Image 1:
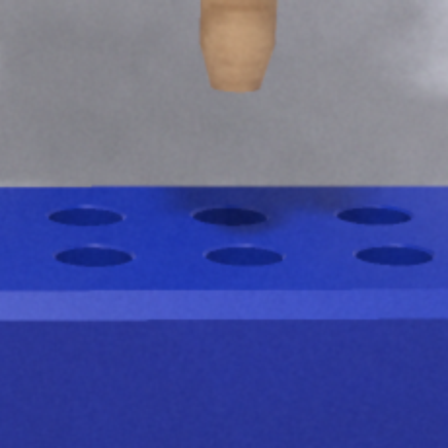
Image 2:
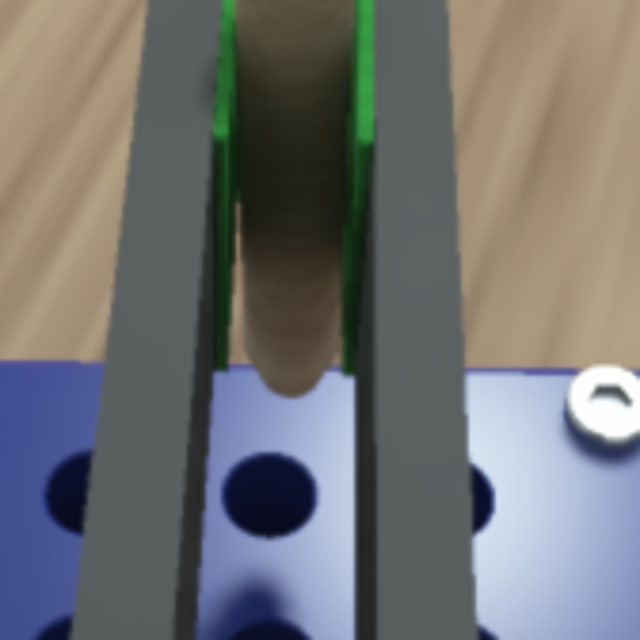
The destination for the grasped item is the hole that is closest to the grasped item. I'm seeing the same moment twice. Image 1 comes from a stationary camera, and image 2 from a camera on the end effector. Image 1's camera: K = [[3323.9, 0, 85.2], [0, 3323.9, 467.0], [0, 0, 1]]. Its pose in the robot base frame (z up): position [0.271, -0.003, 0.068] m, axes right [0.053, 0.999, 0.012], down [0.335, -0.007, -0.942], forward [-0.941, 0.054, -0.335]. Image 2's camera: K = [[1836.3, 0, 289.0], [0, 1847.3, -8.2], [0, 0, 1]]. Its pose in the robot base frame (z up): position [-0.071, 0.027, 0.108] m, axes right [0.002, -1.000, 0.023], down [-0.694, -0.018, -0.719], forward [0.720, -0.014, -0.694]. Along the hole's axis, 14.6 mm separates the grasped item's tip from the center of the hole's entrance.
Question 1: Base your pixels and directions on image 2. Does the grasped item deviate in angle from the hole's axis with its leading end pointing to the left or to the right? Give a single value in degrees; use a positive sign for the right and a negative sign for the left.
1.0

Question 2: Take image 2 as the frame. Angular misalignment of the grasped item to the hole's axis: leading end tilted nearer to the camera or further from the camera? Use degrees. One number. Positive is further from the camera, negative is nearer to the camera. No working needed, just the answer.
2.5

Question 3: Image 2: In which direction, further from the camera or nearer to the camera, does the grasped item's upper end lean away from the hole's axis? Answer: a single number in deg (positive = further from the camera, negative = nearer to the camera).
-2.5

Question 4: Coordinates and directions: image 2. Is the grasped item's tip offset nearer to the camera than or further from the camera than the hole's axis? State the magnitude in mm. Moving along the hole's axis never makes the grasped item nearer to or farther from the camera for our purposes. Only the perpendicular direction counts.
Further, 0.6 mm

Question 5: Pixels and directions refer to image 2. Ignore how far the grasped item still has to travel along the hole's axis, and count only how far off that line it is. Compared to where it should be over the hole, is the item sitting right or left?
right
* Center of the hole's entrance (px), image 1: (244, 254)
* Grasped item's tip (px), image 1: (235, 87)
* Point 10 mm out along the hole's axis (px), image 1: (247, 140)
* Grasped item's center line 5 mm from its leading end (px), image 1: (237, 27)
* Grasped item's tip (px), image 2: (291, 371)
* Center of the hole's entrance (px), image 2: (269, 494)
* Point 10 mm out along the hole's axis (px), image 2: (271, 416)
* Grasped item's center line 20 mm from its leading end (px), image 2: (292, 187)
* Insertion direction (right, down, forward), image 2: [-0.02, 0.72, 0.69]
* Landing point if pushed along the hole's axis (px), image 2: (286, 488)
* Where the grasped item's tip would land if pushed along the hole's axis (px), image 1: (230, 256)
